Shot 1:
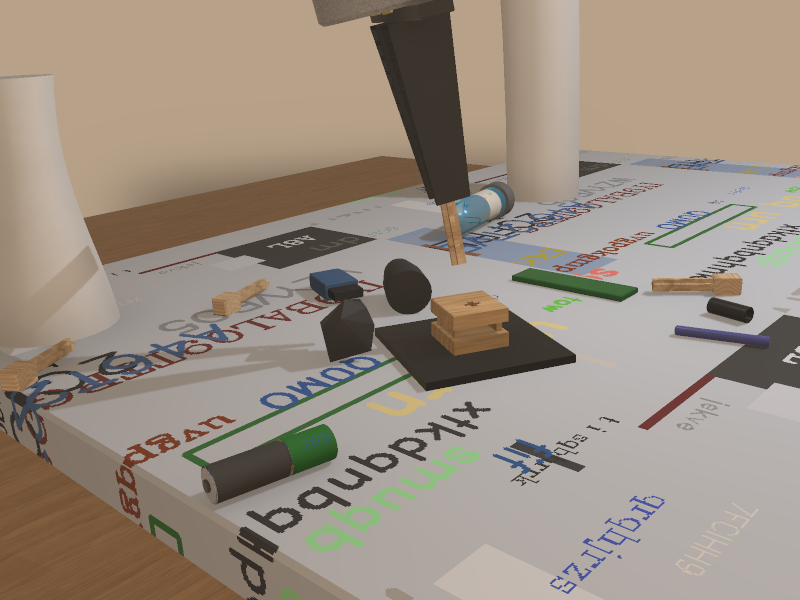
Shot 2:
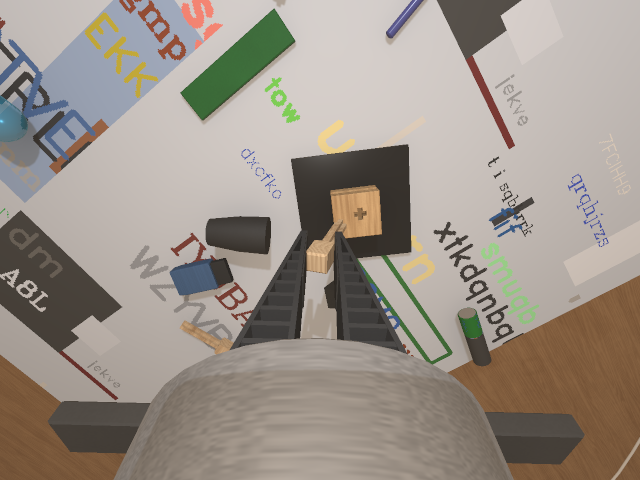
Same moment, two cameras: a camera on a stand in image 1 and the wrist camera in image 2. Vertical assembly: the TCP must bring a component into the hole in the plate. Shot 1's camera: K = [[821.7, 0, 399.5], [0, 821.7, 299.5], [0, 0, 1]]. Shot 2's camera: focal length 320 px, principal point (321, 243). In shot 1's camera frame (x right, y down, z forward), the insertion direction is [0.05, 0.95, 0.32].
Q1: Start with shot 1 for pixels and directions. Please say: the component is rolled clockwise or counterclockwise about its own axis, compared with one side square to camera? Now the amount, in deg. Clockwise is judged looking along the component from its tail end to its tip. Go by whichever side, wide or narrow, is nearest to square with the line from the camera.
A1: Unclear from this view: somewhere between 3° clockwise and 29° counterclockwise. I'd look again from closer, or from another side.

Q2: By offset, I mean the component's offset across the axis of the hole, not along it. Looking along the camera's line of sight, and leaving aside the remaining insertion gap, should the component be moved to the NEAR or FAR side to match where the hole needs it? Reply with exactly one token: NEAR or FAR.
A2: NEAR

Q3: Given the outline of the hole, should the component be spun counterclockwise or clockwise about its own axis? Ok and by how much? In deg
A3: counterclockwise, 9°

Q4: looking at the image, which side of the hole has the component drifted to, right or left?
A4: left

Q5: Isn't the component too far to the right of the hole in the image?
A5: No

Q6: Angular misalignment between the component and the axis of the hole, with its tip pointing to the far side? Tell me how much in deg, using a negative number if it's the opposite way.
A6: -14

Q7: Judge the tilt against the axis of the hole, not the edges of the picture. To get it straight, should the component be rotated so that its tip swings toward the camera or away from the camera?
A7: Away from the camera

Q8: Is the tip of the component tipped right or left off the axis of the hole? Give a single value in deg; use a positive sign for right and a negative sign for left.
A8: 9

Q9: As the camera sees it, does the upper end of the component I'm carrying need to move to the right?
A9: Yes
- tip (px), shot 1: (459, 264)
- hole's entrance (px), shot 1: (471, 303)
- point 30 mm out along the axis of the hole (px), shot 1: (470, 245)
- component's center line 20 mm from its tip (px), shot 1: (451, 225)
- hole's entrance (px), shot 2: (360, 214)
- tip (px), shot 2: (340, 225)
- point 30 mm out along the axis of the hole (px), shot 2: (366, 228)
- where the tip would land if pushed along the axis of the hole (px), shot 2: (339, 217)
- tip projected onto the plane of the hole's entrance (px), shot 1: (460, 296)

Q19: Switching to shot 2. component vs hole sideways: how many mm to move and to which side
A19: 13.7 mm, right

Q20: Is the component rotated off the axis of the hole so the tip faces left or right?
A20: right

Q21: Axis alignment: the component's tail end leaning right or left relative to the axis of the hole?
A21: left
